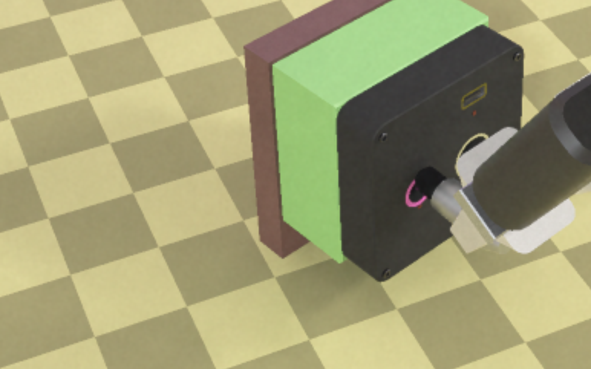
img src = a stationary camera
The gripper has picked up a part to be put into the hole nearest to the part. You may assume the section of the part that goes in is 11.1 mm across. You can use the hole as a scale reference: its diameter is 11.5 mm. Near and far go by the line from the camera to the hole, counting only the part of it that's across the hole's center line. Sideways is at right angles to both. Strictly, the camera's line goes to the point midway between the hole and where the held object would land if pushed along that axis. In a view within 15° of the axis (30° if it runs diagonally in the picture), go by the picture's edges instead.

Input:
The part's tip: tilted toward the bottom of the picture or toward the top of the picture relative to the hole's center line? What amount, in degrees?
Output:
Up, 3.2°
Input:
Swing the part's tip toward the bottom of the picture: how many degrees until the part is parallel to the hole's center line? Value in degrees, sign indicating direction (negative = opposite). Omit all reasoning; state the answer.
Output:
3.2
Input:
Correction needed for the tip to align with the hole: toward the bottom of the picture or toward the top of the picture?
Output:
Down
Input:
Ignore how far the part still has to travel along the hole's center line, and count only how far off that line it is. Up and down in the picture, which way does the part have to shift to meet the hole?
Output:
Down
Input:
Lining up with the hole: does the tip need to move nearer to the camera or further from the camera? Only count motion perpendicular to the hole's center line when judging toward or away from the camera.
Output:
Further
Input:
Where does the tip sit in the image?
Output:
(422, 176)
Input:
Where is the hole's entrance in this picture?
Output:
(419, 190)
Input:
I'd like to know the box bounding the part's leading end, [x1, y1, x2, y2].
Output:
[415, 168, 429, 184]
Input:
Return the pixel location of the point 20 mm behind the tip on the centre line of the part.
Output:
(455, 202)
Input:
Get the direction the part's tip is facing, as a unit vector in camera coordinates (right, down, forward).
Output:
[-0.63, -0.41, 0.66]
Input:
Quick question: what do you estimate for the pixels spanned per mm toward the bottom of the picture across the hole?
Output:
2.5
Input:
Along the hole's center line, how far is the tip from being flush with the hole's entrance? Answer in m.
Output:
0.0018 m
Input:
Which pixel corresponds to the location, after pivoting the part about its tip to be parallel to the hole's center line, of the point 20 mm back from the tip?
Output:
(457, 200)
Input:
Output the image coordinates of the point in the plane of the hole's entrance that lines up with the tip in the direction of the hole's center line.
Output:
(419, 174)
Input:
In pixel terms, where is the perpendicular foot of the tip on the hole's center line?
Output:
(422, 192)
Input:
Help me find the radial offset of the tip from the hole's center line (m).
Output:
0.0083 m
